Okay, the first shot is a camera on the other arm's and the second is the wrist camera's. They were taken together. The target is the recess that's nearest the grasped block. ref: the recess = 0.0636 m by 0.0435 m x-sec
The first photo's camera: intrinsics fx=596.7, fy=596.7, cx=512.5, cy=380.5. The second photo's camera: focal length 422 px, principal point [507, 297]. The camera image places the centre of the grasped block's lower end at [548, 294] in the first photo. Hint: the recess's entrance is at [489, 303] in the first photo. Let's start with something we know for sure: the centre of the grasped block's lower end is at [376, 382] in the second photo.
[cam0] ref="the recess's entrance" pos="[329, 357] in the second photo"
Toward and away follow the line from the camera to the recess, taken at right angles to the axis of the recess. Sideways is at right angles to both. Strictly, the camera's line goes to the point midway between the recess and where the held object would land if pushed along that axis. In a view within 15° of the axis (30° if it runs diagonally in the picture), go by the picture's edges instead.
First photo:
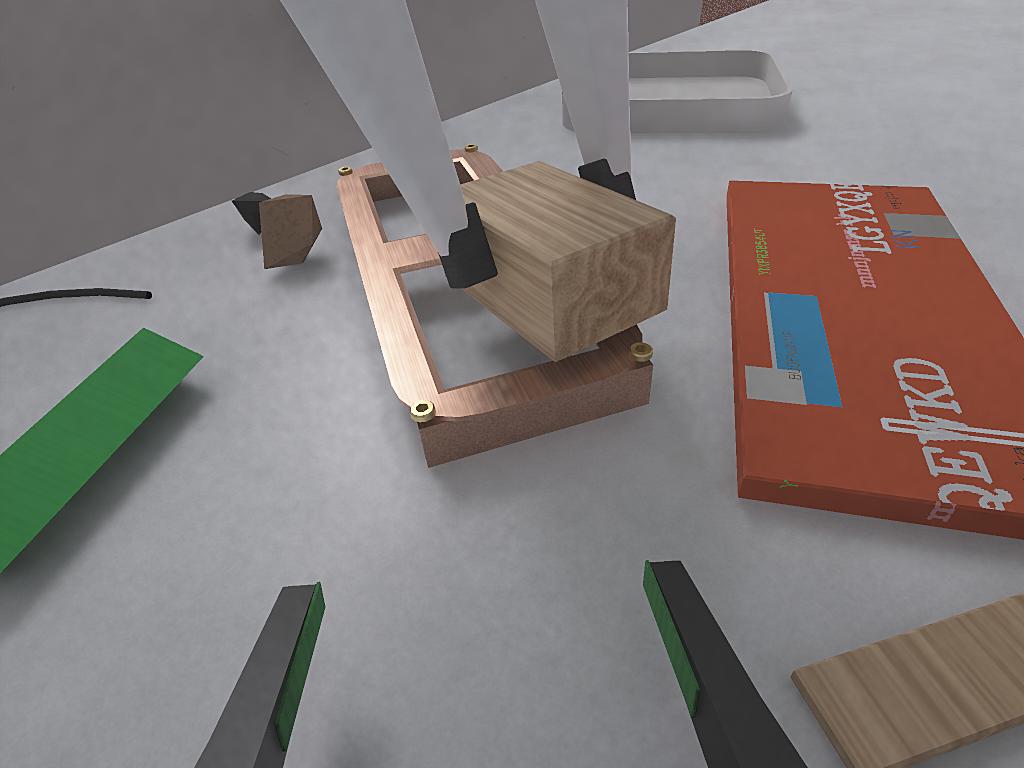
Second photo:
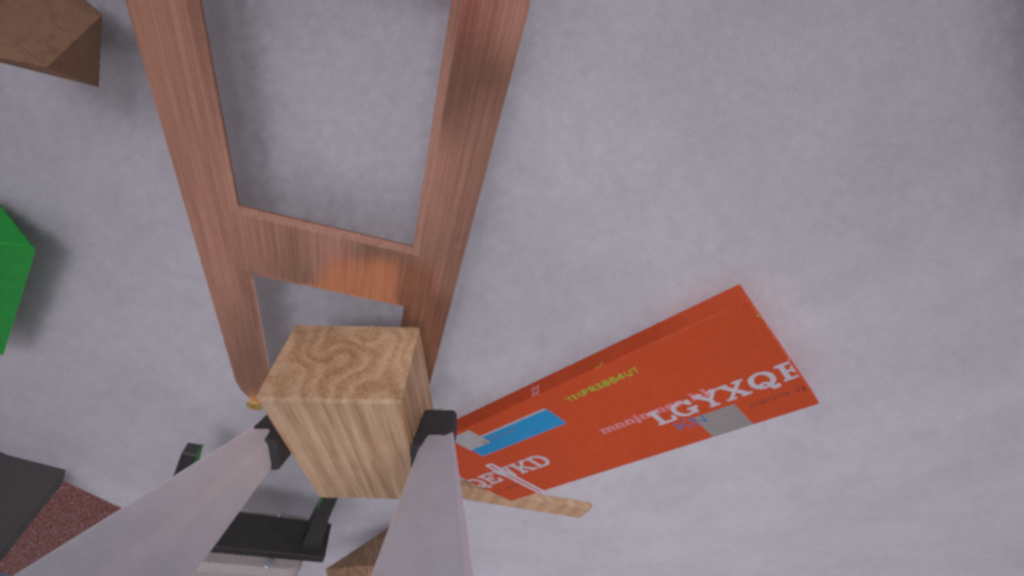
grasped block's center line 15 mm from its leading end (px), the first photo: [546, 247]
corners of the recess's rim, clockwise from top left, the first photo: [399, 270], [522, 242], [600, 345], [444, 387]
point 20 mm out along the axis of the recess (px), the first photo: [482, 243]
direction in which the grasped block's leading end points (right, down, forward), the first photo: [0.08, 0.78, 0.62]
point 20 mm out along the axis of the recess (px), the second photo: [308, 408]
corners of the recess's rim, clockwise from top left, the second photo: [249, 275], [403, 308], [386, 414], [272, 395]
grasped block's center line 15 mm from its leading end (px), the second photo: [364, 419]
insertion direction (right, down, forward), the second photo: [0.03, -0.69, 0.72]
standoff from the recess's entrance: 0.003 m
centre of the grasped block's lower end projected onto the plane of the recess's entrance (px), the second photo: [378, 376]
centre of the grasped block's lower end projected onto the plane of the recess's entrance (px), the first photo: [548, 301]
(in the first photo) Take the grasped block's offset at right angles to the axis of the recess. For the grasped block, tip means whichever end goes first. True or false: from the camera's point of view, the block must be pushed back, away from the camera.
True
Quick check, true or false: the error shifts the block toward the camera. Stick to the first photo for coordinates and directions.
True
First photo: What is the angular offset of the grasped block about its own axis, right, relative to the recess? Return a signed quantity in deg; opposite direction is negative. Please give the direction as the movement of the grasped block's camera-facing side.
15
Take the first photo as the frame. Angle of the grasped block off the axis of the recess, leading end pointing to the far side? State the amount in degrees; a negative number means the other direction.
-3
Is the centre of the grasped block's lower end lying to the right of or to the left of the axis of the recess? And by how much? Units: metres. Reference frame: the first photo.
0.018 m right
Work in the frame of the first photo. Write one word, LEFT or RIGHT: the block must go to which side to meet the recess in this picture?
LEFT
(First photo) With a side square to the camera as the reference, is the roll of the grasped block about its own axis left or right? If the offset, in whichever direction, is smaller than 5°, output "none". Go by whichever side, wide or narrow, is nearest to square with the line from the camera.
right
